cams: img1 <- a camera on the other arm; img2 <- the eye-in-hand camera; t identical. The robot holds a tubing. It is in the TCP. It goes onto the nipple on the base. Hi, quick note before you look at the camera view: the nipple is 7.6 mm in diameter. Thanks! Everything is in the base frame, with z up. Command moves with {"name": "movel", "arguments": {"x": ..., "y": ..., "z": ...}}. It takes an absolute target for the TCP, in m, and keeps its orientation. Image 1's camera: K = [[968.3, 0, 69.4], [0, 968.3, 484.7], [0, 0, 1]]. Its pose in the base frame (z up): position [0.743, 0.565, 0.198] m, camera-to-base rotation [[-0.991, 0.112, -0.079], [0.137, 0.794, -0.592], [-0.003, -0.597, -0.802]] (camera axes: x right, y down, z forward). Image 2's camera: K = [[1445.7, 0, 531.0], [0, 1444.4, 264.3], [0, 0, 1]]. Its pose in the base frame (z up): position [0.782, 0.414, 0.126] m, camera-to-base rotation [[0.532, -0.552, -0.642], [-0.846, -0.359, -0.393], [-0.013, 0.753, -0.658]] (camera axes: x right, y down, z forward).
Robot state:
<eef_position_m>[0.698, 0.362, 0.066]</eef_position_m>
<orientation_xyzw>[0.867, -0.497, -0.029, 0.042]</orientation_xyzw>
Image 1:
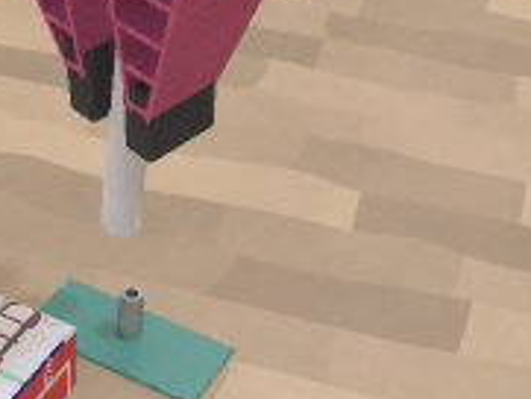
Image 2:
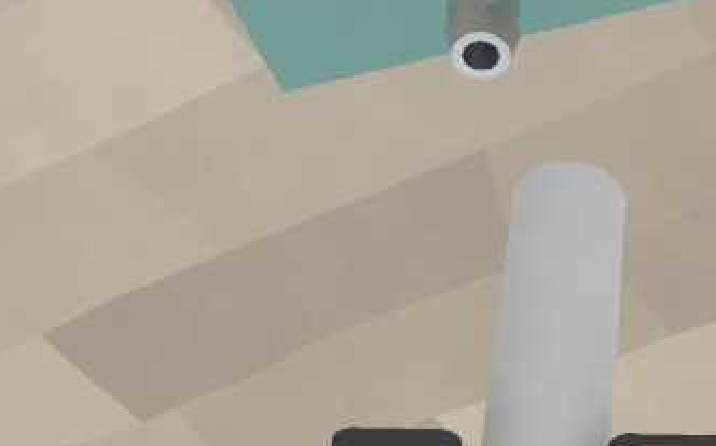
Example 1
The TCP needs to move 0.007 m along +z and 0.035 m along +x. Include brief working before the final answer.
Now at [0.698, 0.362, 0.066]
Move by [0.035, 0.000, 0.007]
x: 0.698 + 0.035 = 0.733
y: 0.362 + 0.000 = 0.362
z: 0.066 + 0.007 = 0.073
Answer: {"name": "movel", "arguments": {"x": 0.733, "y": 0.362, "z": 0.073}}
